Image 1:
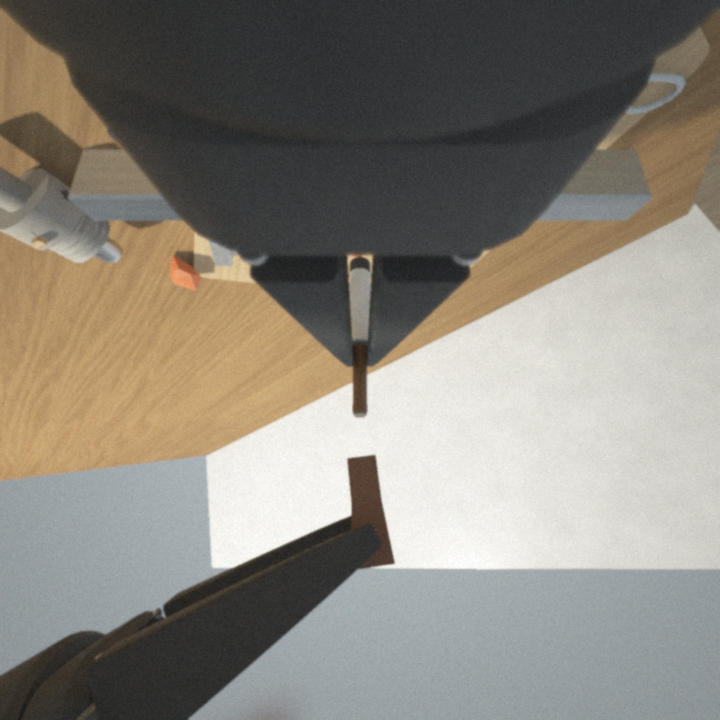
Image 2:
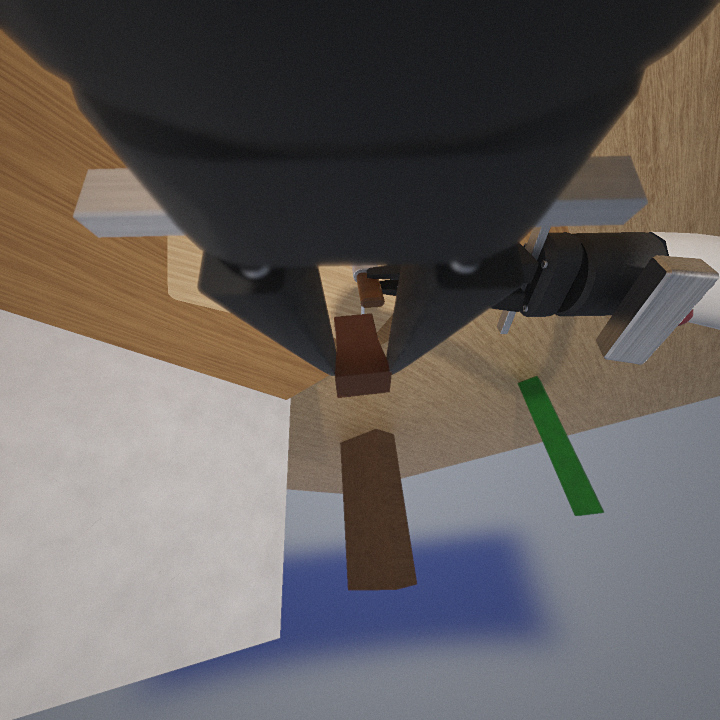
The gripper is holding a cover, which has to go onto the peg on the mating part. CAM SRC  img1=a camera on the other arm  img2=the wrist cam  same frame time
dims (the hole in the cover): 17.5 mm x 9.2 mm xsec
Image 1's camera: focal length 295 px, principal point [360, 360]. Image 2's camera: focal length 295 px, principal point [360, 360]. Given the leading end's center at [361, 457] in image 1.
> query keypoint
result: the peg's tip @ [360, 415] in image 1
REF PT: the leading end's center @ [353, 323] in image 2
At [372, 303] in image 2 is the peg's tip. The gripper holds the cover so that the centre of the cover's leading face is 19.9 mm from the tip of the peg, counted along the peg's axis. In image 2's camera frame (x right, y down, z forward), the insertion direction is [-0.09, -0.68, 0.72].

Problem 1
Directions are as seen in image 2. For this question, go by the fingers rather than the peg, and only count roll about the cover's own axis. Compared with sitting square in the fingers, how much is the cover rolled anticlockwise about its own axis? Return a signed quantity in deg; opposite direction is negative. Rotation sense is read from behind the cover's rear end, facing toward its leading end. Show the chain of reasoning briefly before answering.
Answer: Across its leading end, its midline runs from [334, 325] to [372, 322]
Square in the fingers, that would run from [334, 325] to [372, 322]
So it's rolled about 0°
=> 0

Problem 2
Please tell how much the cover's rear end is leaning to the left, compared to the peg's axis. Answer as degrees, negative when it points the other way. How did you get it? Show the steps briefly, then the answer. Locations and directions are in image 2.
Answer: Leading end at [353, 323]
30 mm back along its center line: [359, 361]
If it were straight, that would be at [357, 356]
The difference has a component of 1.1 px to the right
At about 1.83 px/mm, that's 1.1 / 1.83 = 0.6 mm
Its rear end leans asin(0.6 / 30) = 1° that way, so its leading end points to the left
=> -1

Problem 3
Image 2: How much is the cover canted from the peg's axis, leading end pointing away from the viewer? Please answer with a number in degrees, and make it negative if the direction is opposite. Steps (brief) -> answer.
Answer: If it were straight, the cover would be seen about 37° from end-on
It's seen about 43° from end-on
Its rear end leans 43 - 37 = 6° away from the viewer, so its leading end points toward the viewer
=> -6
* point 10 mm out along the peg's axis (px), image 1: [360, 435]
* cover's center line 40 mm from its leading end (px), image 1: [371, 544]
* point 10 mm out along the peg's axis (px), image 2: [374, 312]
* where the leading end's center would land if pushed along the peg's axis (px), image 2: [351, 306]
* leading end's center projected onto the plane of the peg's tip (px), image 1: [361, 420]
